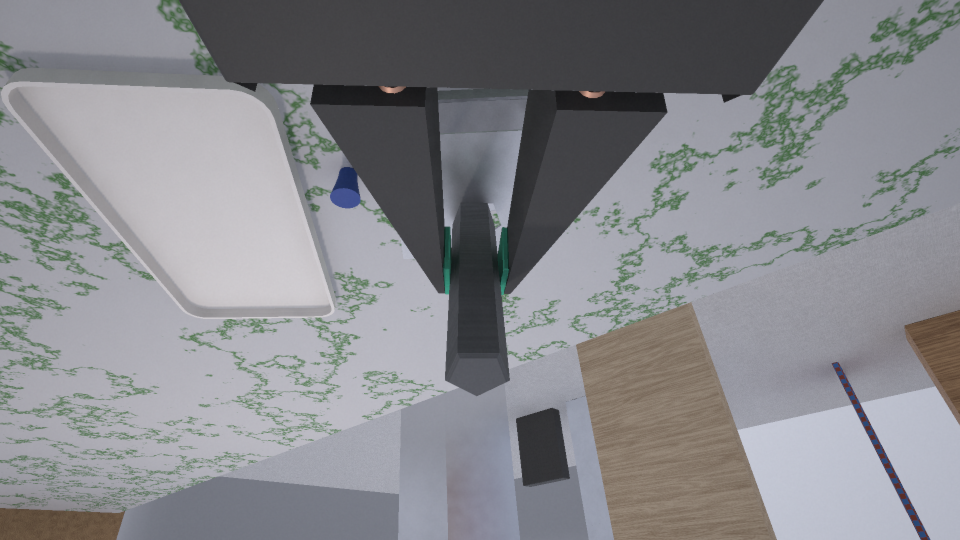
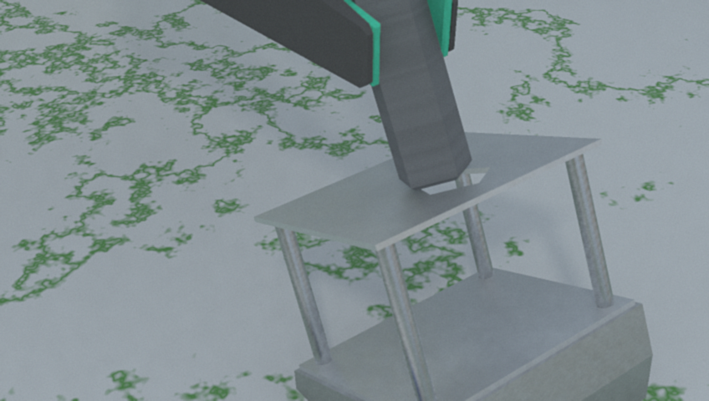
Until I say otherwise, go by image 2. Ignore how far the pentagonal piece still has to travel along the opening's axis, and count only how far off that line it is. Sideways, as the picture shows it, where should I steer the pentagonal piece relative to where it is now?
Further right

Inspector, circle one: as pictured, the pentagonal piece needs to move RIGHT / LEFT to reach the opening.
Right

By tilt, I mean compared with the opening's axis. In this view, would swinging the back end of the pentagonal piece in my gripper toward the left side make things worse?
Yes

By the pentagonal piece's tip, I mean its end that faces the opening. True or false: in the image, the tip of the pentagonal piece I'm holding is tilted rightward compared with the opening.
True

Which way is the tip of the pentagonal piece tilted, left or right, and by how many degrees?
Right, 2 degrees
